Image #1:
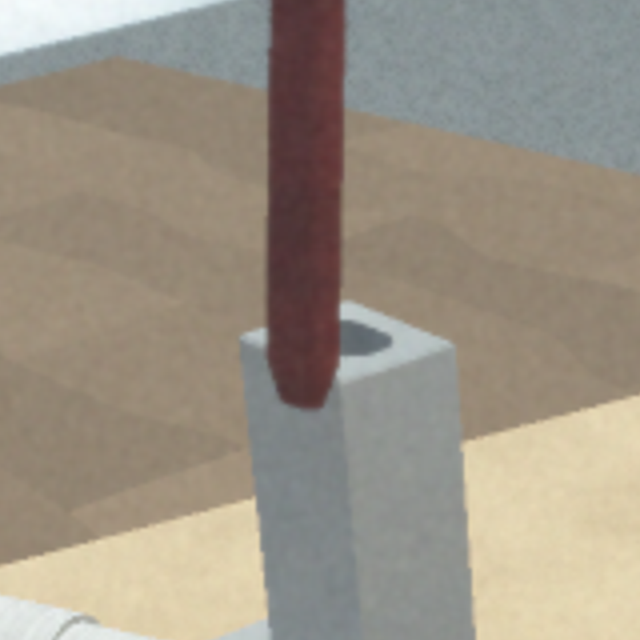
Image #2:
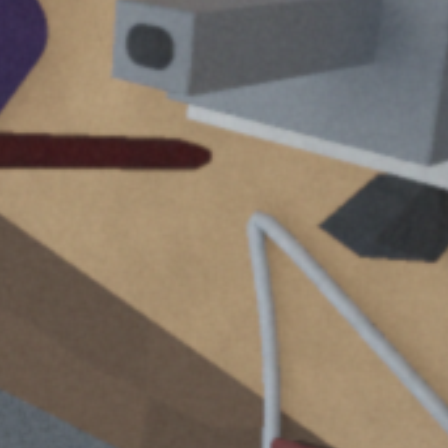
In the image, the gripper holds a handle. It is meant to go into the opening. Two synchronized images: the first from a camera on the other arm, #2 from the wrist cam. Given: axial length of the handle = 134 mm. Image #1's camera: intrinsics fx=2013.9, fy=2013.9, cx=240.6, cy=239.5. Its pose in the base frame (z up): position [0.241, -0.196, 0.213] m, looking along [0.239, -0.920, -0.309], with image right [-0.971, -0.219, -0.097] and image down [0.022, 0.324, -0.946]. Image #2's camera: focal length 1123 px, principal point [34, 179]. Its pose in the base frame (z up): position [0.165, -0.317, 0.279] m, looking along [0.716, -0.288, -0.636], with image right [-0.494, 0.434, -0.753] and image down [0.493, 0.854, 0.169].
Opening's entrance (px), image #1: [344, 338]
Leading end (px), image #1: [301, 403]
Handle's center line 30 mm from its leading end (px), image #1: [306, 73]
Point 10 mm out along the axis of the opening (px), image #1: [336, 244]
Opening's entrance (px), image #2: [149, 46]
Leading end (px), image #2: [201, 154]
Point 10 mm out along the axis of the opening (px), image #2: [107, 52]
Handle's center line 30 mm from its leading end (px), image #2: [61, 151]
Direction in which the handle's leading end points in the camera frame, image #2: [0.77, 0.00, 0.64]
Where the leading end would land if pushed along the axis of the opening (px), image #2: [209, 152]
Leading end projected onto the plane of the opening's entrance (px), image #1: [303, 423]
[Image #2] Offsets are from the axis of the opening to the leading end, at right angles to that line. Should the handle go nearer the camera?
No
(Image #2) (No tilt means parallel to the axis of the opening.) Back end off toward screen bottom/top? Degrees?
Toward screen top, 9.7°
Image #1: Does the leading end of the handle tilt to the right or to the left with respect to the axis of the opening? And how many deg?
Left, 6.0 deg
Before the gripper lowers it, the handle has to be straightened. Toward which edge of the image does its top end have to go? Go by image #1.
Left
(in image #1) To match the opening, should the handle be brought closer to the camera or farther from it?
Farther
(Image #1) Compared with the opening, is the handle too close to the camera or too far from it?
Too close
